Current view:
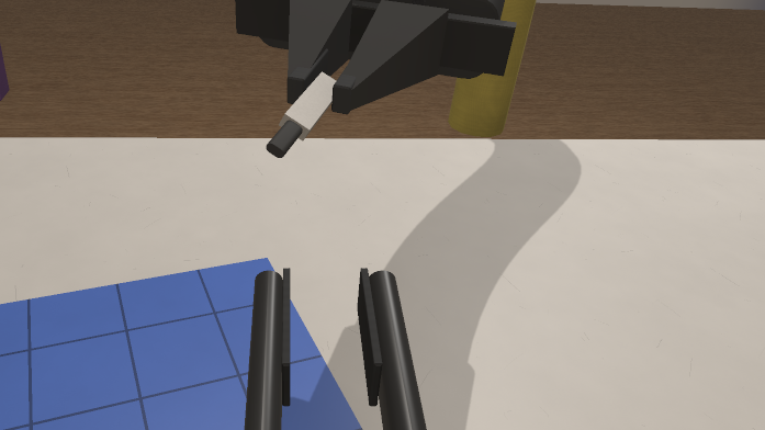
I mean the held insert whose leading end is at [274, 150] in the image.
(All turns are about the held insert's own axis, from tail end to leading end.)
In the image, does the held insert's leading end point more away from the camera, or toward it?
toward
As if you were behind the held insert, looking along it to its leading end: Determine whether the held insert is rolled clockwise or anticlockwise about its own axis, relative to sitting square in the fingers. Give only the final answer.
anticlockwise
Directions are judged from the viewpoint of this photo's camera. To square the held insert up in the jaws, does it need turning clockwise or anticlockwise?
anticlockwise
